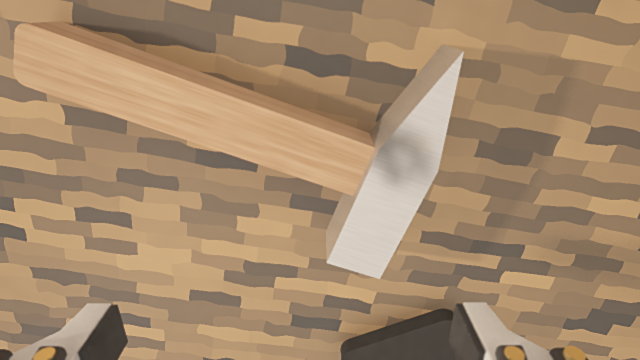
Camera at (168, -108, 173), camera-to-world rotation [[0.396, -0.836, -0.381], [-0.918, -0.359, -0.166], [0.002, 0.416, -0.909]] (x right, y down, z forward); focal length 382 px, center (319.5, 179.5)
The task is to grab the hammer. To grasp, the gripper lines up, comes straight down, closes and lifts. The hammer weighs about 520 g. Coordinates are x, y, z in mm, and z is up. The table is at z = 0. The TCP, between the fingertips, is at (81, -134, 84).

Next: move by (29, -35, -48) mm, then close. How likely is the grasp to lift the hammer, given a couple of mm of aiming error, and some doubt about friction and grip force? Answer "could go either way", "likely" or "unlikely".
unlikely

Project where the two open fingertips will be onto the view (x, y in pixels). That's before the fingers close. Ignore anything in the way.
(277, 212) and (524, 211)

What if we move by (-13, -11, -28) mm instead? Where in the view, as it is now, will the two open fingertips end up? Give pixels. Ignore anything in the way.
(177, 299) and (435, 298)
